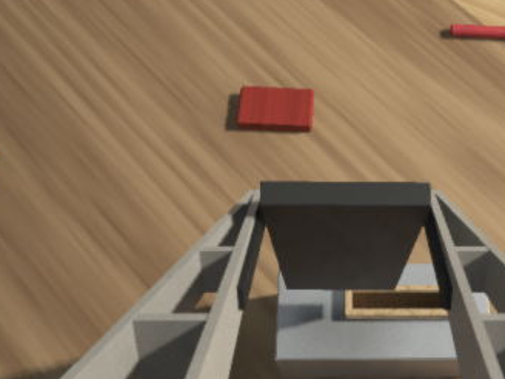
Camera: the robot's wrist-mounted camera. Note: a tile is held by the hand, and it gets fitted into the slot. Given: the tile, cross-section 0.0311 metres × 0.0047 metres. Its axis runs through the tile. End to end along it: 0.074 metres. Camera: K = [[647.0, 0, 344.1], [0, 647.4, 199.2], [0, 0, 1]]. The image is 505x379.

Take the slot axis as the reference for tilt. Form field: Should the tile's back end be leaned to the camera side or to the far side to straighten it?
The back end should be leaned 4° to the far side.

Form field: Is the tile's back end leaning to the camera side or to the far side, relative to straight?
The back end leans 4° to the camera side.

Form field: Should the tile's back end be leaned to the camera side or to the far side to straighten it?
The back end should be leaned 4° to the far side.

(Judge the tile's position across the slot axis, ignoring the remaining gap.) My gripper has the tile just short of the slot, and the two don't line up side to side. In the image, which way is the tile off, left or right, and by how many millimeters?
Left, 19 mm
